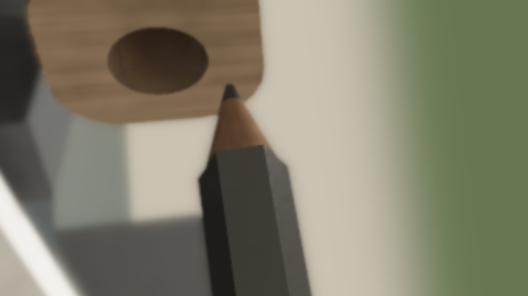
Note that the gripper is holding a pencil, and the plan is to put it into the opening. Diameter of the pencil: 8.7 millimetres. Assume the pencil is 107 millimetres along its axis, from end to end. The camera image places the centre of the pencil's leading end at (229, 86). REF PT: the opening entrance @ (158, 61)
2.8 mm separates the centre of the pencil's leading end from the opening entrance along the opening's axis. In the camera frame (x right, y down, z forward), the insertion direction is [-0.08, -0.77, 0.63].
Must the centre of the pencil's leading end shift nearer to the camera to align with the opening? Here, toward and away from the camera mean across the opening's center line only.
yes
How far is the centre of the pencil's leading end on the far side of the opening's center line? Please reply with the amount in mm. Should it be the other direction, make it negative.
0.8
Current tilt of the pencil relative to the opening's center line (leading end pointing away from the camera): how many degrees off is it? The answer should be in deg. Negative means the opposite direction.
-1
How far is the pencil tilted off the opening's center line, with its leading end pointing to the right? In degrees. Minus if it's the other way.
-4
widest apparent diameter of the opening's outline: 102 px
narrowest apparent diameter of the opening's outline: 68 px
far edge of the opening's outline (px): (160, 94)
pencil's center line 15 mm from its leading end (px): (248, 210)
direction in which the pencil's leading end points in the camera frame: [-0.16, -0.78, 0.61]
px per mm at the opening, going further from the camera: 6.8
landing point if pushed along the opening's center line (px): (228, 65)
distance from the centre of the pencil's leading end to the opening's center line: 7.0 mm
